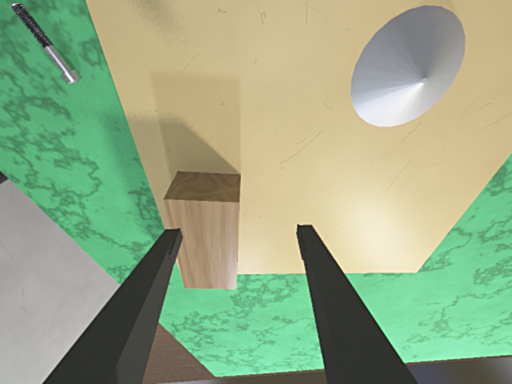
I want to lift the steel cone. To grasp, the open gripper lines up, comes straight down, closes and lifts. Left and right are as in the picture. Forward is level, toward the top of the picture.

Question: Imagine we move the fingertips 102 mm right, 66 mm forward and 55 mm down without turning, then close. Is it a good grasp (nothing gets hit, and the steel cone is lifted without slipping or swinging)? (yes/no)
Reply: no
